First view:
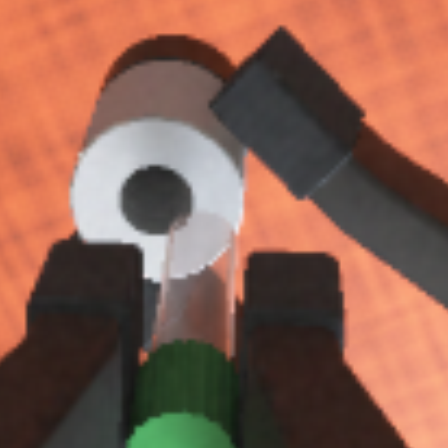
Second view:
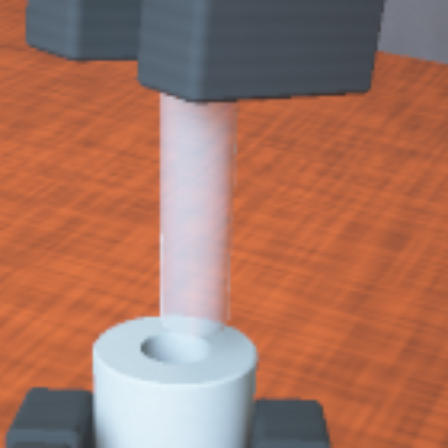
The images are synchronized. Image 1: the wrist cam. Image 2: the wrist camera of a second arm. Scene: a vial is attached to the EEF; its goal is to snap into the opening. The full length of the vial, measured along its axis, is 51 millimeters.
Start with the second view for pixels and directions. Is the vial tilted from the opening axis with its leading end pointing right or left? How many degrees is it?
0.3 degrees right
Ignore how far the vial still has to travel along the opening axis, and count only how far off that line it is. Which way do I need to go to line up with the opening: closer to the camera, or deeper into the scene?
Deeper into the scene.
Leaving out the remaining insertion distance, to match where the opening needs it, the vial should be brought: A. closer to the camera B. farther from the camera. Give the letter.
B
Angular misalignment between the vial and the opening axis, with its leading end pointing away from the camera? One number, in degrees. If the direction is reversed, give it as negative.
+0.7
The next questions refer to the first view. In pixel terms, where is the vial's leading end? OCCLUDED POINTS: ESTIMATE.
[202, 239]
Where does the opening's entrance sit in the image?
[156, 201]
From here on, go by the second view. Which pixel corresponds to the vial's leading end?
[193, 324]
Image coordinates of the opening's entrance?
[175, 348]
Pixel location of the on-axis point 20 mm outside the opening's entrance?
[179, 198]
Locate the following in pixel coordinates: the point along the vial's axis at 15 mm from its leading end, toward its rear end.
[197, 206]
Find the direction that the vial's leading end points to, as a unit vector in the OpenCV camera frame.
[-0.04, 0.82, 0.57]
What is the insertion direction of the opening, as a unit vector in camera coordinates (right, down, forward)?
[-0.05, 0.83, 0.56]
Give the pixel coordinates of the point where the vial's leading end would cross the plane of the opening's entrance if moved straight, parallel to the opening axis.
[192, 369]
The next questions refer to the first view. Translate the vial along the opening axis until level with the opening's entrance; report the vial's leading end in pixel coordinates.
[204, 220]
